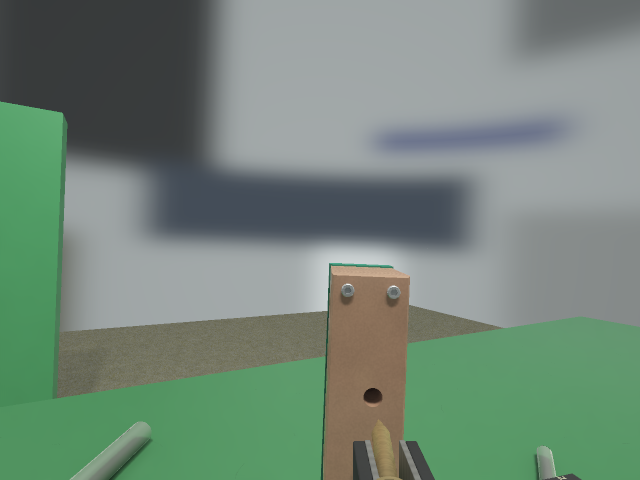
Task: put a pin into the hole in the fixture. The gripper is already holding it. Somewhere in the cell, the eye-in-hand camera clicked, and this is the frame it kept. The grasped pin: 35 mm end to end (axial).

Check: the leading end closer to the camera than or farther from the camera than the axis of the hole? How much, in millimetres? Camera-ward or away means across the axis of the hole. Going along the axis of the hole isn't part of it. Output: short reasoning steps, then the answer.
Leading end at (378, 420), hole at (372, 397)
Gap along the axis ≈ 6.8 mm
Pushed straight in, it lands at (375, 410)
Its miss has a component of 13.1 px farther from the camera
Scale that way ≈ 3.03 px/mm
Offset = 13.1 / 3.03 = 4.3 mm
Answer: Farther, 4.3 mm
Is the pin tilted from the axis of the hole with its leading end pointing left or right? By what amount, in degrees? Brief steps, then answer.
Leading end at (378, 420)
20 mm back along its center line: (384, 461)
If it were straight, that would be at (390, 461)
The difference has a component of 5.5 px left
At about 3.93 px/mm, that's 5.5 / 3.93 = 1.4 mm
Its rear end leans asin(1.4 / 20) = 4° that way, so its leading end points right
Answer: Right, 4°
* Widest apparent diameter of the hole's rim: 19 px
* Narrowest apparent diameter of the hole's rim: 19 px
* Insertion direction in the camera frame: [0.02, 0.00, 1.00]
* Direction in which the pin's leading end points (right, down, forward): [0.09, -0.01, 1.00]
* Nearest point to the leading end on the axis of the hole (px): (375, 407)
